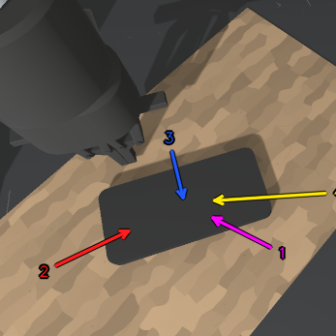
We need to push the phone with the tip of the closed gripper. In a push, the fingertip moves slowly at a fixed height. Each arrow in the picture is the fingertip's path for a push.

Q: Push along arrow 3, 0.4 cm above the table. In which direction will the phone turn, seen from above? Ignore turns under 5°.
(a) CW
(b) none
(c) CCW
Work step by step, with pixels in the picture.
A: The push goes from (171, 151) to (183, 197).
In the picture, it goes mostly down.
The center of mass is at (185, 203).
The push's line passes through the center of mass.
Pushing down, through the center of mass, slides it with almost no turn.
Answer: b
